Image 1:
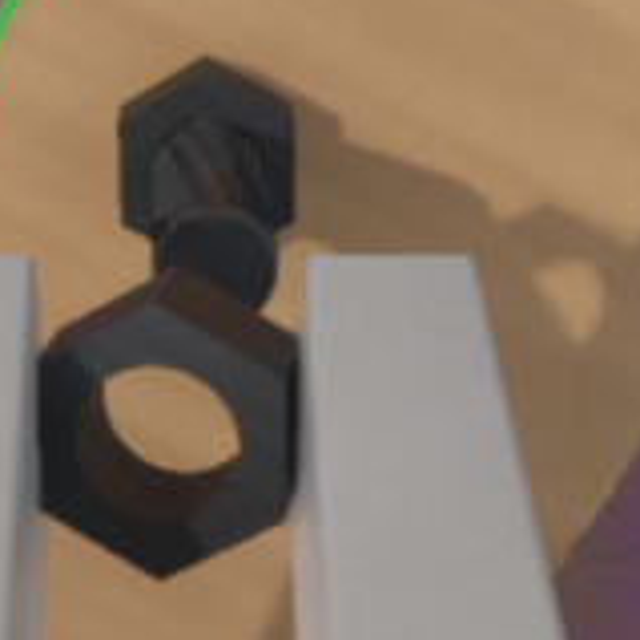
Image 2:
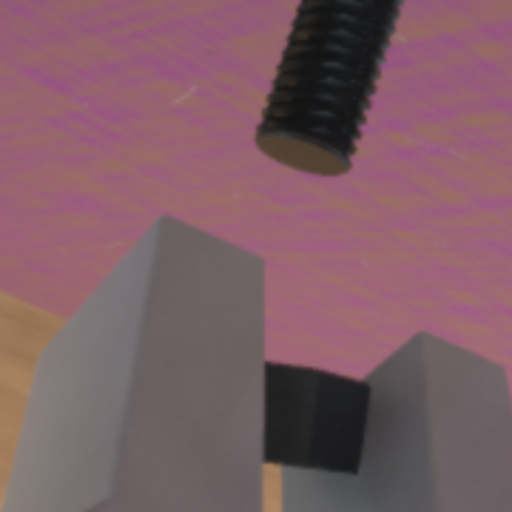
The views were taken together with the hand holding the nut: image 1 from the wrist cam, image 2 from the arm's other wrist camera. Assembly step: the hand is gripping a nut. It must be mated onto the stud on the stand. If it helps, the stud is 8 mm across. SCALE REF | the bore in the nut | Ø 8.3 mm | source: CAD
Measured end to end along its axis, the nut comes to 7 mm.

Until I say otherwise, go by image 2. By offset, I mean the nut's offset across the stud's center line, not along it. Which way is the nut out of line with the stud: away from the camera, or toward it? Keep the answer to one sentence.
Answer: It is out of line toward the camera.
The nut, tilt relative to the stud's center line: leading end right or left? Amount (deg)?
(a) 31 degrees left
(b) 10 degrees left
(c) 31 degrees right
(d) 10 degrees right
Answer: b
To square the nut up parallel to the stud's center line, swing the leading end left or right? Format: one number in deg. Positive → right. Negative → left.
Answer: 10
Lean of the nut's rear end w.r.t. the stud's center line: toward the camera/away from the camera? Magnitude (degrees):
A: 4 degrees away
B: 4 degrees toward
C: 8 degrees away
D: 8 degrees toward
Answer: A
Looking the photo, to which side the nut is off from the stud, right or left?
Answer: Right
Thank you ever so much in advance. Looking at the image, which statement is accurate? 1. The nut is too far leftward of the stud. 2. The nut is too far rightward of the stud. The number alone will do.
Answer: 2
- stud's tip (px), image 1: (215,270)
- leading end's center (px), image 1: (181,398)
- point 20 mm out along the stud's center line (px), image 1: (223,382)
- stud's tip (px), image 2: (301,156)
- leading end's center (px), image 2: (271,369)
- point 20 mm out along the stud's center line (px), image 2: (220,404)
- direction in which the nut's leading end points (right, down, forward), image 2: [0.14, -0.99, 0.09]
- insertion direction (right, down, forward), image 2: [0.30, -0.94, 0.17]
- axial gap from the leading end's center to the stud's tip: 16.5 mm
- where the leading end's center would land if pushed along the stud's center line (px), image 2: (337,164)
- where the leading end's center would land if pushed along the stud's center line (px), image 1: (179,304)
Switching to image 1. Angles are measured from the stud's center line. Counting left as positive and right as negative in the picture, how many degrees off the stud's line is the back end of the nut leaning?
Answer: 11°
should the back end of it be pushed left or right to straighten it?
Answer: right
